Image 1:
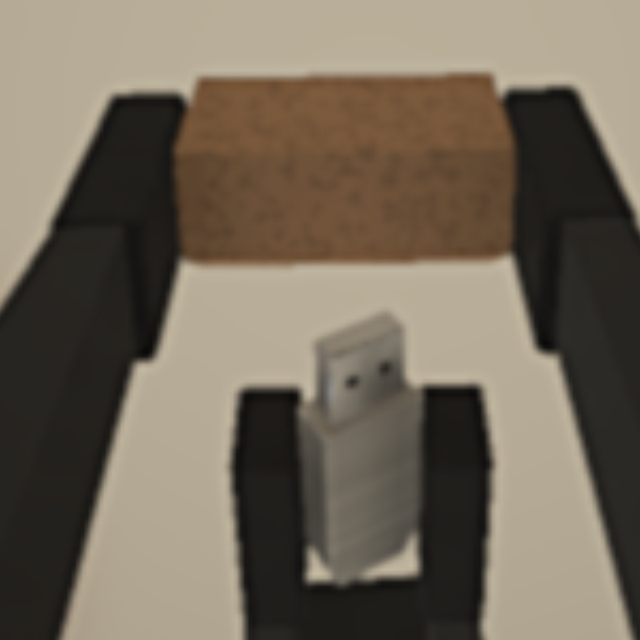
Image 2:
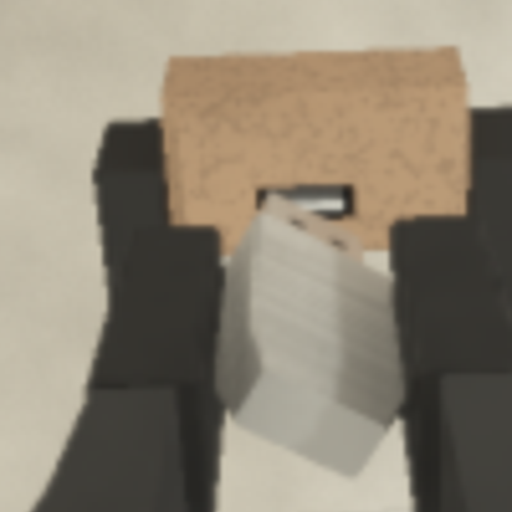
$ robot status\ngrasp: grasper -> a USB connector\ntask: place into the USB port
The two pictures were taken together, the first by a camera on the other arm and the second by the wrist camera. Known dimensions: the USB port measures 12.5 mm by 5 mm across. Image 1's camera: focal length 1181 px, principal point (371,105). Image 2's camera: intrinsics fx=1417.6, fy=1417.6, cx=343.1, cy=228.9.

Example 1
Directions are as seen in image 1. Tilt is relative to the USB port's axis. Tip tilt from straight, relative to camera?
6° toward the camera.
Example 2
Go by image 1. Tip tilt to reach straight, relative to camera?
6° away from the camera.
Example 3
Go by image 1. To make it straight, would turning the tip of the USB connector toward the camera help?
No
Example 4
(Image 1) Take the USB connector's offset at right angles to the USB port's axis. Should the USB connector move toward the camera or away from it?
toward
